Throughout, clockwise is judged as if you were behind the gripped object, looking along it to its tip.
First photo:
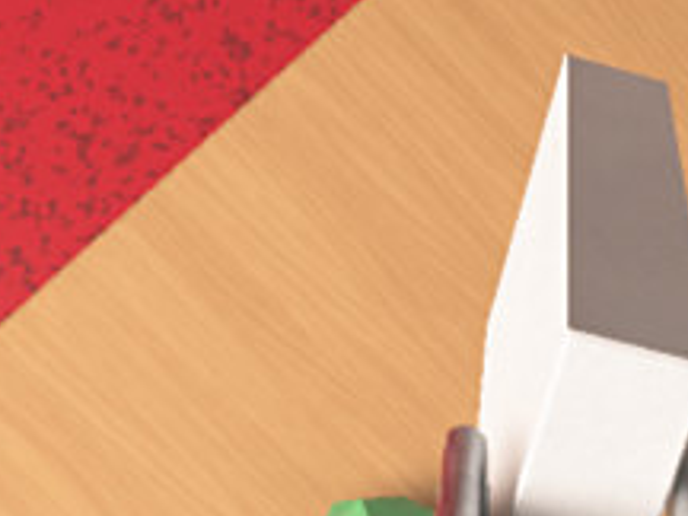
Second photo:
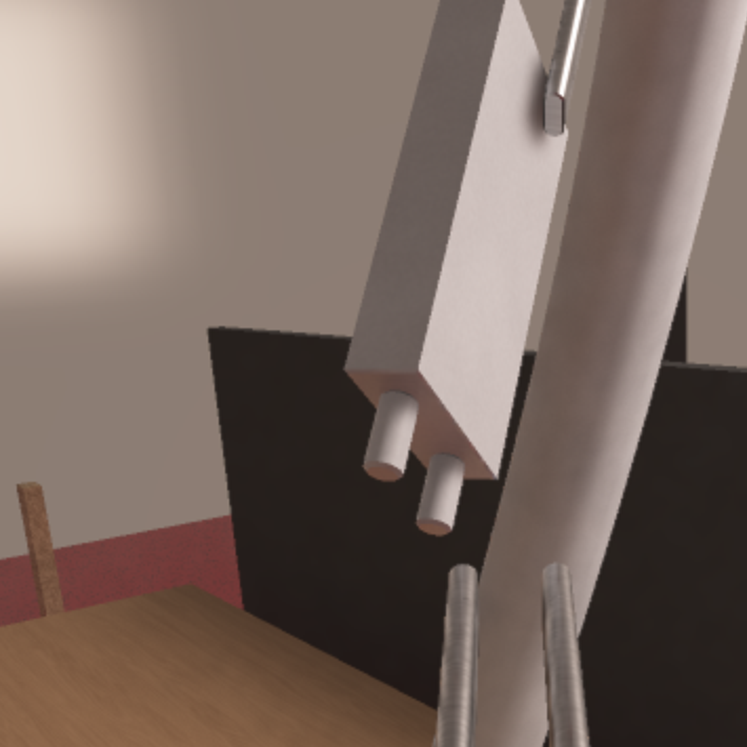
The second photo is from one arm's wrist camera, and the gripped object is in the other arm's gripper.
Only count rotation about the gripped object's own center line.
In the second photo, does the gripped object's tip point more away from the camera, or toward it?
Toward
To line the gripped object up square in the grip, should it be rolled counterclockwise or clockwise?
Counterclockwise
